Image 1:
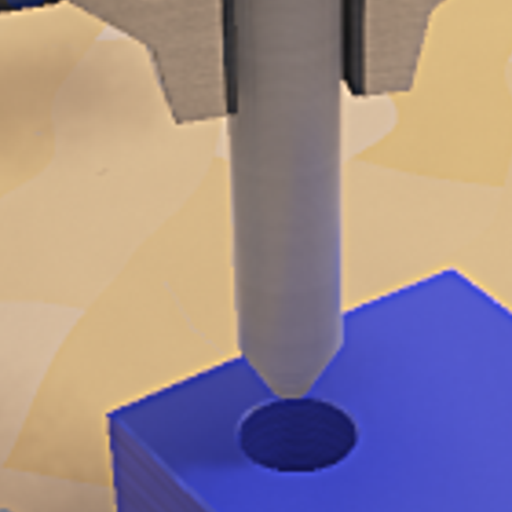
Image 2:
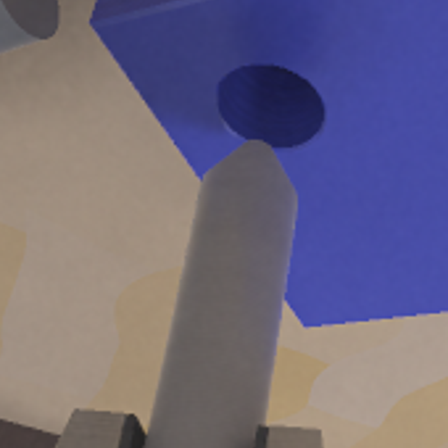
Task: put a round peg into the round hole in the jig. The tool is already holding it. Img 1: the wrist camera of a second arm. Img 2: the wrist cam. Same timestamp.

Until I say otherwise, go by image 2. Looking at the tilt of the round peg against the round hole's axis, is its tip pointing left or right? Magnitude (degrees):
0.0°
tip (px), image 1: (290, 388)
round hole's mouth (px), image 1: (297, 432)
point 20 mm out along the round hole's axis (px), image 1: (294, 299)
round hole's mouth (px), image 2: (270, 110)
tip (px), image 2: (257, 152)
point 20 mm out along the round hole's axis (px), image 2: (249, 229)
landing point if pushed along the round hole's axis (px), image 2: (264, 111)
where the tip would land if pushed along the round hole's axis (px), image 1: (291, 434)
